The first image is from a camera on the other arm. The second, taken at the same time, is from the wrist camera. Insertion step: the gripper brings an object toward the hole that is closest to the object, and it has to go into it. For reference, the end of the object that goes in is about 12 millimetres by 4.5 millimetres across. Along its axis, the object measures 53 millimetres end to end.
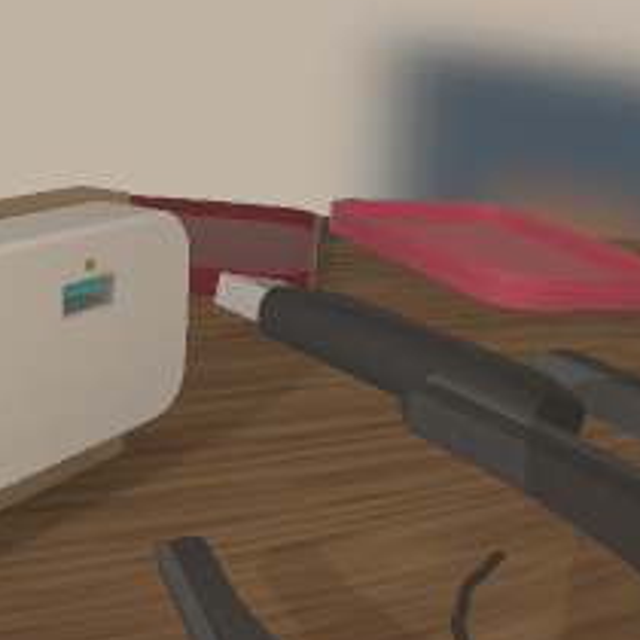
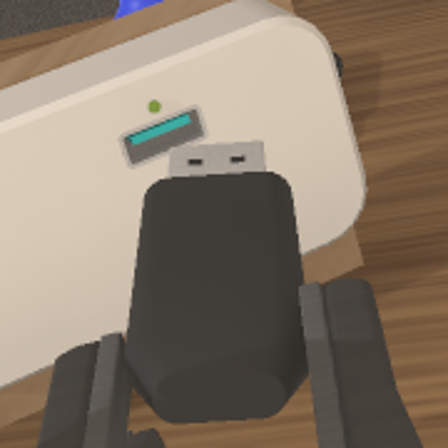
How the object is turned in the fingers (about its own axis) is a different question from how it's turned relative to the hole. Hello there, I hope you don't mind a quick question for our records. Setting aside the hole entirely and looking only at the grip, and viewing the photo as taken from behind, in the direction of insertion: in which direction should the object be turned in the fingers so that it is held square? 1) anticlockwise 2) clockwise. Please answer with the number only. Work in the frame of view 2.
1
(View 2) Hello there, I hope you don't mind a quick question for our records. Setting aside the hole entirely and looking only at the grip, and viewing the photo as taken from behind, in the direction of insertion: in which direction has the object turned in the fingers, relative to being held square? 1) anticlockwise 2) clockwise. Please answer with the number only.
2
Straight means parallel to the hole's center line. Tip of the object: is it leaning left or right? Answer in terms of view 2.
Right.
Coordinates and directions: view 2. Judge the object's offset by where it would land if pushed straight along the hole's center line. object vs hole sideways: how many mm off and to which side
1.6 mm, left
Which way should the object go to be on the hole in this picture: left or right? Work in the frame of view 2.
right
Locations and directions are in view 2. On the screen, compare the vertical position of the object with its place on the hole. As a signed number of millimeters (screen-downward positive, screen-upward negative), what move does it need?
+6.3 mm
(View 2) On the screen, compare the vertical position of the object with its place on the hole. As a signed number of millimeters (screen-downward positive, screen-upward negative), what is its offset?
-6.3 mm
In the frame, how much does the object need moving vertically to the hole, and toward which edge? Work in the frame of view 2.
6.3 mm, toward the bottom edge
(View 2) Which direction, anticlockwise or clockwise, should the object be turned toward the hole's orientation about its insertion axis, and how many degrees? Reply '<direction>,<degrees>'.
anticlockwise,12
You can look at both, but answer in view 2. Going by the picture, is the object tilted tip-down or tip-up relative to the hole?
tip-up
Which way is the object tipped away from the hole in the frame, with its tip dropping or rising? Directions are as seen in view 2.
rising
